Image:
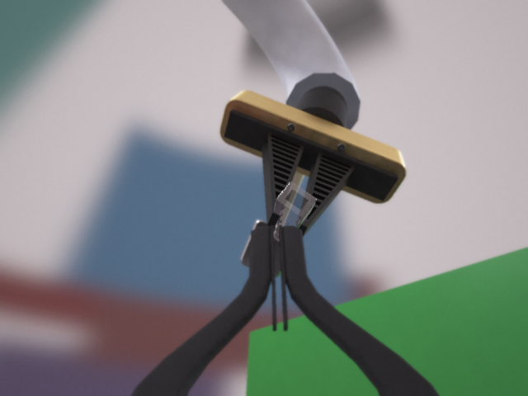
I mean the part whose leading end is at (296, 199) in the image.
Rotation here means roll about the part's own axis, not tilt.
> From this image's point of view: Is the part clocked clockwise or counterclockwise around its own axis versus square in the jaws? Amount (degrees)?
Clockwise, 16°
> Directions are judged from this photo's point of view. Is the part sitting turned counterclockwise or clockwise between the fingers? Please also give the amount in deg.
Clockwise, 16°
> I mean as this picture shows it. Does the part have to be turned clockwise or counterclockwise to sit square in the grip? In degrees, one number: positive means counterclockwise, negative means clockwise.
+16
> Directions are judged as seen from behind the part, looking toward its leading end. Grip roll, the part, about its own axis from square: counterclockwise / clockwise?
Counterclockwise
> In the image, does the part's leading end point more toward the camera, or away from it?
Toward
